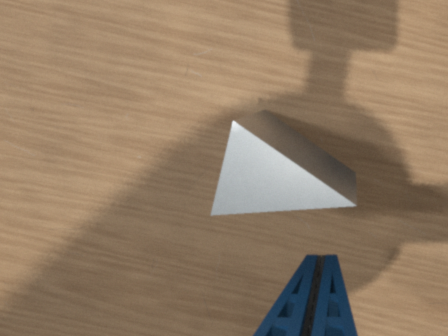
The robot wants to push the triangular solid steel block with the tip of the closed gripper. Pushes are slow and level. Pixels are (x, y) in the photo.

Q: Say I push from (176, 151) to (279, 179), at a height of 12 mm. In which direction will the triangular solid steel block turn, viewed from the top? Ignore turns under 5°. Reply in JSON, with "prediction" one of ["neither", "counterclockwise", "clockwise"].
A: {"prediction": "counterclockwise"}
